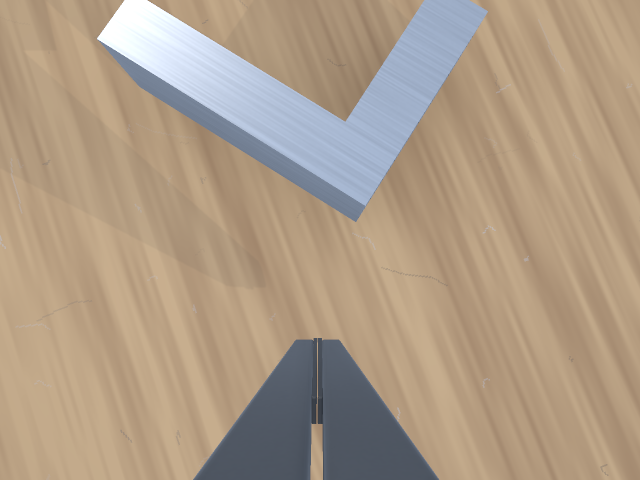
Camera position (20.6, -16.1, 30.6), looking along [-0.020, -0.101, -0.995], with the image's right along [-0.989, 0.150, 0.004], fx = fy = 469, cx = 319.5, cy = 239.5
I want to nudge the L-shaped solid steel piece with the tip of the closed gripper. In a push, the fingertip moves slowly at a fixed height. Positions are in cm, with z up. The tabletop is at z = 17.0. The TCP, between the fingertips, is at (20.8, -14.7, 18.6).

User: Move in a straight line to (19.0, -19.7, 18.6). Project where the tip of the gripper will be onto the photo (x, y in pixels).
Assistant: (357, 144)

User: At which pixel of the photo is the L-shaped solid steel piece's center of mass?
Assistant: (308, 106)

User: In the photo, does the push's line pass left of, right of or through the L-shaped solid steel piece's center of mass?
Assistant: Right of it

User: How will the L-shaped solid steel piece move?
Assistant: It slides, and turns counterclockwise by about 20° (seen from above).
